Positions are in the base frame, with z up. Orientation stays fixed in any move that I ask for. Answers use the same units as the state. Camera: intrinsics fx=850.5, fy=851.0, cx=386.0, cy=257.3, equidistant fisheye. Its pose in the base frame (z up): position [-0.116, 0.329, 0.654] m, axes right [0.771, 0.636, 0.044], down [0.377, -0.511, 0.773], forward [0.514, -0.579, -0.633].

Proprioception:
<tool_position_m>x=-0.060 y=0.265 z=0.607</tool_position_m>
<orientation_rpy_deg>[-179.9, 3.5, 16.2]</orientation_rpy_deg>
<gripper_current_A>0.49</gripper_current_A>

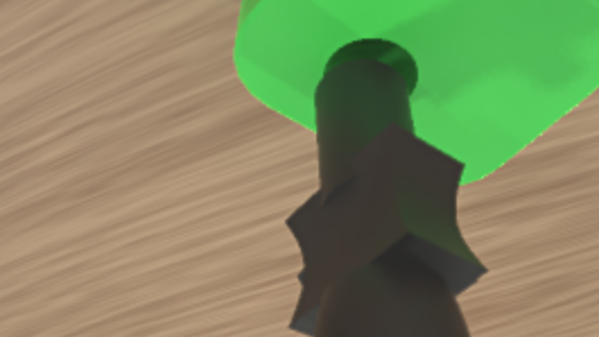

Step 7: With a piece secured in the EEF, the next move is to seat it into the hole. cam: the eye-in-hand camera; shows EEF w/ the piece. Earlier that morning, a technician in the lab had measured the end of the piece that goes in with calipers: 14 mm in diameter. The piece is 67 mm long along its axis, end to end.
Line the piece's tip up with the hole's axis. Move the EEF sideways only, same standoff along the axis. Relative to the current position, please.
x=0.000 y=0.002 z=0.000
